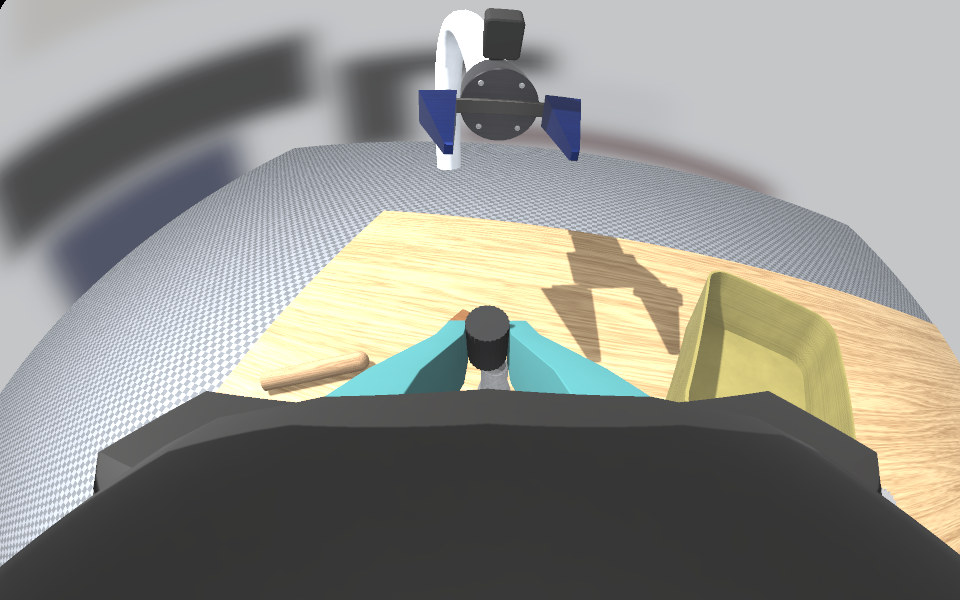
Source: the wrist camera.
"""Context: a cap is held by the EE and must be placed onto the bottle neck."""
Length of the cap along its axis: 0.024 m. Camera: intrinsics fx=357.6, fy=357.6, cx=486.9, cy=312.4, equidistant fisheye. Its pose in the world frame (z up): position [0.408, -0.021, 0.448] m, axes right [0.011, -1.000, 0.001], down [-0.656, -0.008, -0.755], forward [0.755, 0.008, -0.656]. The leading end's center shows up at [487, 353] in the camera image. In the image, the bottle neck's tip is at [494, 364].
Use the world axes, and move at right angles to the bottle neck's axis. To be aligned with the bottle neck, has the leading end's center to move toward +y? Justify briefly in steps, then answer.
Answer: Move to the right ≈ 3.4 mm, along [0.00, -1.00, 0.00]
Move further from the camera ≈ -0.4 mm, along [1.00, 0.00, 0.00]
y: 3.4 × -1.0 + -0.4 × 0.0 = -3.4 mm
Final answer: No
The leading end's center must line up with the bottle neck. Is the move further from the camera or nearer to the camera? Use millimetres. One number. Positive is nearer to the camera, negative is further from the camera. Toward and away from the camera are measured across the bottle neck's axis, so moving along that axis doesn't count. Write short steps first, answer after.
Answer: Leading end at [487, 353], bottle neck at [494, 364]
Gap along the axis ≈ 6.9 mm
Pushed straight on, it lands at [487, 364]
Its miss has a component of 0.7 px further from the camera
Scale that way ≈ 1.65 px/mm
Offset = 0.7 / 1.65 = 0.4 mm
Final answer: +0.4
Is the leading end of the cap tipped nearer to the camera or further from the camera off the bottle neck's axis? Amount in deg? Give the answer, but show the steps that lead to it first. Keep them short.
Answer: Leading end at [487, 353]
20 mm back along its center line: [487, 327]
If it were straight, that would be at [487, 320]
The difference has a component of 6.5 px nearer to the camera
At about 1.69 px/mm, that's 6.5 / 1.69 = 3.8 mm
Its top leans asin(3.8 / 20) = 11° that way, so its leading end points further from the camera
Final answer: Further, 11°
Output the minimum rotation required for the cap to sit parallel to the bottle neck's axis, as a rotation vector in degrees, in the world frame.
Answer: [0, 11, 0]
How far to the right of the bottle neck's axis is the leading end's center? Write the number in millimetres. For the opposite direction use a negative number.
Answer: -3.4
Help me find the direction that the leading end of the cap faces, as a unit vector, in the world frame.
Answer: [0.19, 0.00, -0.98]
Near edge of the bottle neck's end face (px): [494, 375]
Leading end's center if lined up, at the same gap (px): [494, 354]
